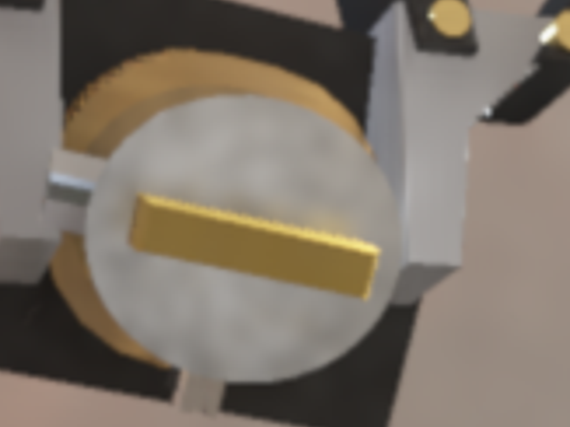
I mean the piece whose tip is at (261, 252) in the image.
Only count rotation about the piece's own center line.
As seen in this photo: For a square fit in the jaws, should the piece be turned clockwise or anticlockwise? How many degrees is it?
anticlockwise, 8°

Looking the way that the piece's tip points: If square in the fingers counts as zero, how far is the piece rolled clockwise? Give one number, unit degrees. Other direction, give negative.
-8

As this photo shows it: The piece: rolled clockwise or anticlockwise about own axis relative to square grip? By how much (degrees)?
clockwise, 8°

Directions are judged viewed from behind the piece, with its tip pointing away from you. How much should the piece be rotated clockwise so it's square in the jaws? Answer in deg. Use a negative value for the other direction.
8
